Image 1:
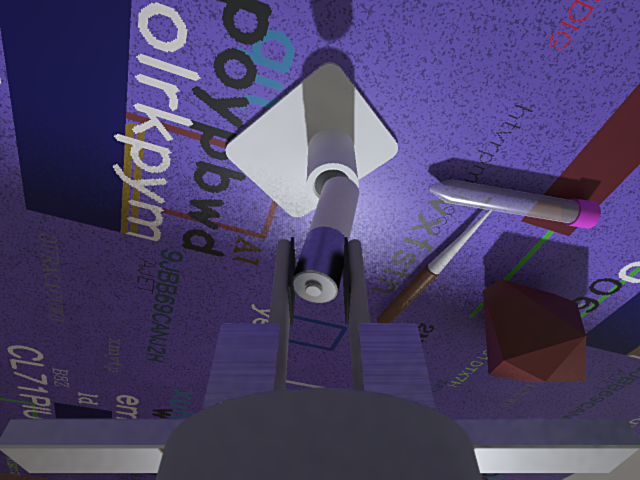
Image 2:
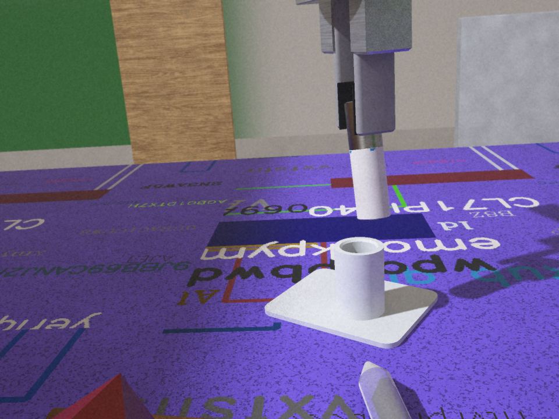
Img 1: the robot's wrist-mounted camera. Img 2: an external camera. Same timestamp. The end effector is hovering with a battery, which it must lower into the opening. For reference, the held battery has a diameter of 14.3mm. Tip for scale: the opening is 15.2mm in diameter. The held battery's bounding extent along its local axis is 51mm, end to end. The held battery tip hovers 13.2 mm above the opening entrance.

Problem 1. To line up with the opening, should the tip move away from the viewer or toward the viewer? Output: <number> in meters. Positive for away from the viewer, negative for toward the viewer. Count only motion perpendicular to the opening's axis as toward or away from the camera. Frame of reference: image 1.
0.006
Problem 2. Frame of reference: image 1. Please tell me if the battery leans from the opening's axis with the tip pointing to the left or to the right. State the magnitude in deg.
11° right
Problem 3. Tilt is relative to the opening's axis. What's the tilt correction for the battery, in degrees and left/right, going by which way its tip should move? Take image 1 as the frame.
11° left
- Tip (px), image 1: [341, 191]
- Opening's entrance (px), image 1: [332, 186]
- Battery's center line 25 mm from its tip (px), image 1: [329, 233]
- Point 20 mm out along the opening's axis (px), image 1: [333, 215]
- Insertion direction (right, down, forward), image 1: [0.00, -0.66, 0.75]
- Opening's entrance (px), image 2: [358, 245]
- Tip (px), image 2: [374, 217]
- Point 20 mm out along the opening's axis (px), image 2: [357, 202]
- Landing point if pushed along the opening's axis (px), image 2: [374, 245]
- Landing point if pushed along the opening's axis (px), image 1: [339, 173]
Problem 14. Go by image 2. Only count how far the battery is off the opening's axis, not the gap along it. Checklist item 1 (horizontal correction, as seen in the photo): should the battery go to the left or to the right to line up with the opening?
Left
